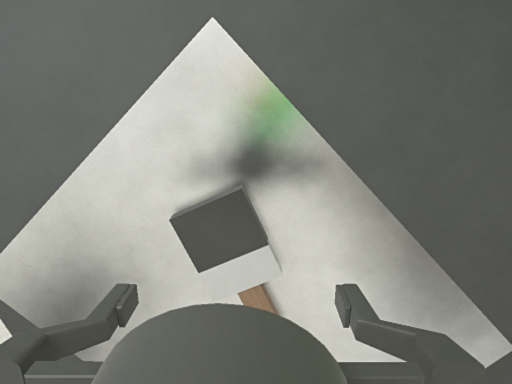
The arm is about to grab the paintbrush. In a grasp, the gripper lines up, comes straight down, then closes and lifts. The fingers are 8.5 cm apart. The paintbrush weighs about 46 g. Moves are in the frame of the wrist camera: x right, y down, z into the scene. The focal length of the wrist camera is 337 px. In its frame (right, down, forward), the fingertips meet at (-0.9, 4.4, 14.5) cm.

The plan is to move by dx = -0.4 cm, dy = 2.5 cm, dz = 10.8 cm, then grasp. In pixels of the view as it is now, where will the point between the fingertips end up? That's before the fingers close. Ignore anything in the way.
(238, 283)

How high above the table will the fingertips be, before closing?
0.6 cm

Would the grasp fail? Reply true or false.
false

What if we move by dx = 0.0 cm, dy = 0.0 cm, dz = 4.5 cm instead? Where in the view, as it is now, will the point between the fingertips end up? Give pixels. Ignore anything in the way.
(240, 269)

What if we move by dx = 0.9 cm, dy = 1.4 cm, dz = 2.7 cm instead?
(257, 305)
